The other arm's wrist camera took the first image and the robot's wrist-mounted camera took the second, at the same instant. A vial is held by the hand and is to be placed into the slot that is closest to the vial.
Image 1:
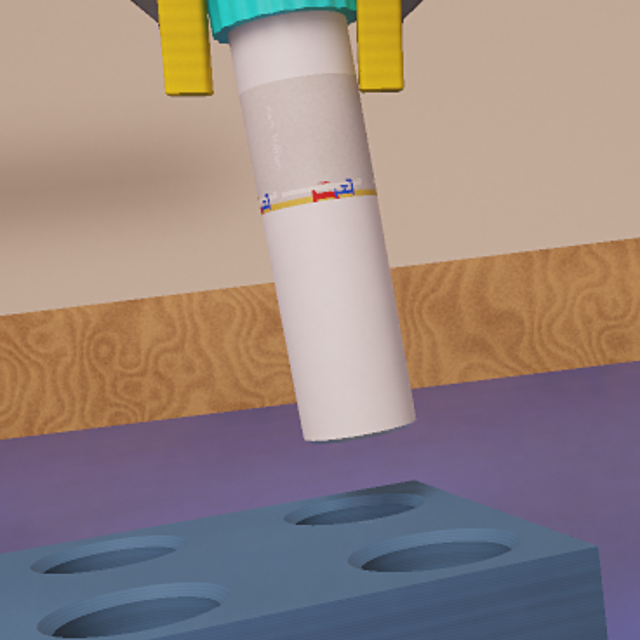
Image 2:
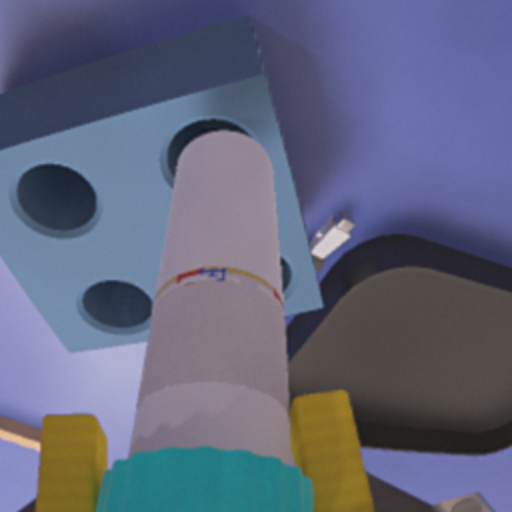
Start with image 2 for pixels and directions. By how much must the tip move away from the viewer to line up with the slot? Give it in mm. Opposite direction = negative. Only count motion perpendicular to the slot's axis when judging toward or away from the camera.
7
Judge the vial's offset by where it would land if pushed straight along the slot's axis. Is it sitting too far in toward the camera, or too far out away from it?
Too far in toward the camera
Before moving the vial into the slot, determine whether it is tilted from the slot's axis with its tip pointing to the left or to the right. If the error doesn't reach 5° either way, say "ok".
ok
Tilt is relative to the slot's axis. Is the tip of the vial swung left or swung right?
It's swung right.
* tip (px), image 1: x=361, y=433
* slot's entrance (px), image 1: x=355, y=508
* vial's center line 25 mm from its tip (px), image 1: x=340, y=319
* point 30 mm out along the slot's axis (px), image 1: x=336, y=369
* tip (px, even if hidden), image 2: x=224, y=170
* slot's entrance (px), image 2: x=212, y=162
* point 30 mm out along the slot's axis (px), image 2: x=212, y=228
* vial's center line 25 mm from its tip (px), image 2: x=222, y=232
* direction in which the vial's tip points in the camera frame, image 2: [0.09, -0.54, 0.84]
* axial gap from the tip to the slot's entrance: 15 mm
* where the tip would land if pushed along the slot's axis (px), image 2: x=223, y=141
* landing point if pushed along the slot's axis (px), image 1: x=370, y=500
